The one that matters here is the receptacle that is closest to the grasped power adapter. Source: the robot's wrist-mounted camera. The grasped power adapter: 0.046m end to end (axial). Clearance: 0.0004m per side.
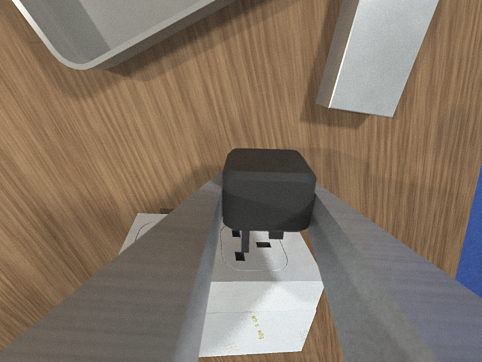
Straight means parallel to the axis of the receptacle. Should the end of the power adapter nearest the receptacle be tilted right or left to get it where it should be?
left
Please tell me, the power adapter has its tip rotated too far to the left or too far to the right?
Too far to the right.
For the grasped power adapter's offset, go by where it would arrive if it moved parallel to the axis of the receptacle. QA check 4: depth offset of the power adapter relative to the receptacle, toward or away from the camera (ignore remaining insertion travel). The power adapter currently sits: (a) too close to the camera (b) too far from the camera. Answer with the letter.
a
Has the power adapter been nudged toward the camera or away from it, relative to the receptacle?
Toward it
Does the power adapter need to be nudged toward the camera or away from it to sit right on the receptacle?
Away from it
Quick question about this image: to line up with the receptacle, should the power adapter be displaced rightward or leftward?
It should be displaced leftward.
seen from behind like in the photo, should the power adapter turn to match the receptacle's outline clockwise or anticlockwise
anticlockwise
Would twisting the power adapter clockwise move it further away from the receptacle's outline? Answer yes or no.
Yes
